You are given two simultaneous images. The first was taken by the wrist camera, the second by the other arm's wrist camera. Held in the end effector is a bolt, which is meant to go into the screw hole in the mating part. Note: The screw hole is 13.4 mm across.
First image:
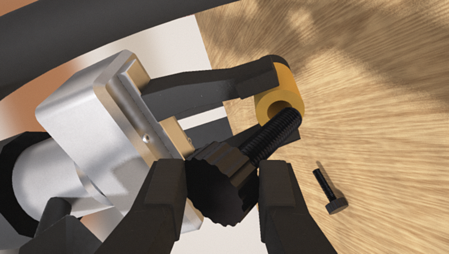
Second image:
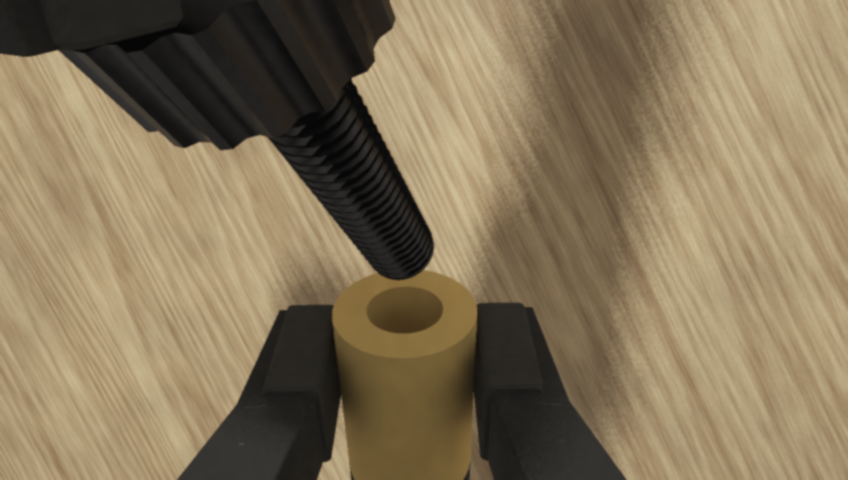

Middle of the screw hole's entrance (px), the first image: [280, 111]
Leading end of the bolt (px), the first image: [291, 117]
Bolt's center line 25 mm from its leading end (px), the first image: [265, 141]
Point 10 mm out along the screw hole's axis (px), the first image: [282, 122]
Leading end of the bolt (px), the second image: [402, 250]
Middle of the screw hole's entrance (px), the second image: [404, 308]
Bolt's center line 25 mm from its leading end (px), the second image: [352, 173]
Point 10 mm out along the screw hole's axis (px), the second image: [403, 260]
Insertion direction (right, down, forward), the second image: [0.01, 0.86, 0.51]
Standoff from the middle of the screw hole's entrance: 9.1 mm
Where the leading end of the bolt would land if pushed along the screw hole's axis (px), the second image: [403, 292]
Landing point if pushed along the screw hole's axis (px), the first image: [288, 108]

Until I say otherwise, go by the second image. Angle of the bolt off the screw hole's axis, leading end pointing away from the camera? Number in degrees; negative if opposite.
32

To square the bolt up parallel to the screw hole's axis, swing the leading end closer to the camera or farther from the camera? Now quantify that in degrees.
32 degrees closer

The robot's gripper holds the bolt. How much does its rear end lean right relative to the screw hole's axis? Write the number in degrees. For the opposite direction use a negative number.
-15

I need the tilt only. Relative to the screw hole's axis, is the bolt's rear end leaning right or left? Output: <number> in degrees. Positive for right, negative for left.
-15

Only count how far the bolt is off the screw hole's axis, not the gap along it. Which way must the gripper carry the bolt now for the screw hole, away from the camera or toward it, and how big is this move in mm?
Toward the camera, 4.7 mm.

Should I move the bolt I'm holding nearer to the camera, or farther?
I should move it nearer.
